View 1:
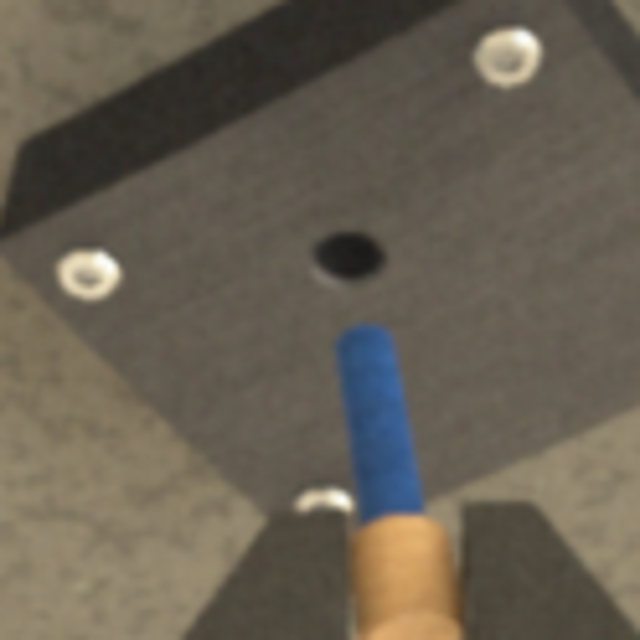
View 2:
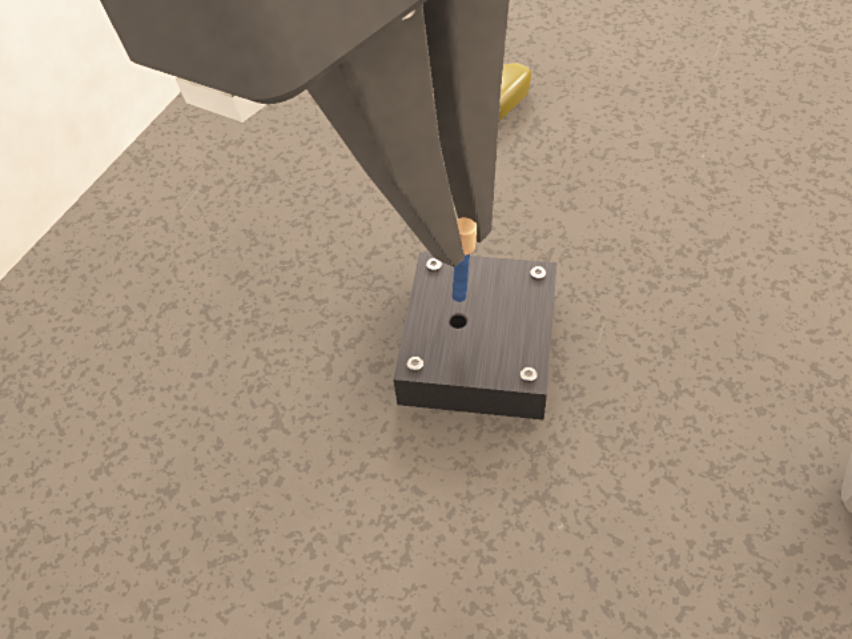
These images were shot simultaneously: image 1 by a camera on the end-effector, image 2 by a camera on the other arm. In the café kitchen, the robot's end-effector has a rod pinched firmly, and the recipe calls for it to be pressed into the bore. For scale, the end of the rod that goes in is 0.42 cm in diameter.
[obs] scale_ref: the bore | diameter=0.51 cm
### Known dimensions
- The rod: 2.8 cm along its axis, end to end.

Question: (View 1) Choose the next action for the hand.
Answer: Swing the rod's back end 6 deg to the left, pivoting on its leading end. Shift the rod 1.2 mm to the left. Then guide it straight in.
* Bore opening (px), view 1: (347, 260)
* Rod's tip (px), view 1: (364, 345)
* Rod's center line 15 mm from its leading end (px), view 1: (389, 493)
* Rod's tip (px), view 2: (459, 296)
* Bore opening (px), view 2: (458, 320)
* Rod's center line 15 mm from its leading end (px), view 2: (461, 259)
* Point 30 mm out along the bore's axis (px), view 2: (455, 253)
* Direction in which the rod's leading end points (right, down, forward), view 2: [-0.02, 0.66, 0.75]
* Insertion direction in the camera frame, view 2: [0.05, 0.60, 0.80]
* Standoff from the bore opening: 10.1 mm
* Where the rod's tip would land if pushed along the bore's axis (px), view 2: (460, 317)
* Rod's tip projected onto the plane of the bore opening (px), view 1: (363, 257)
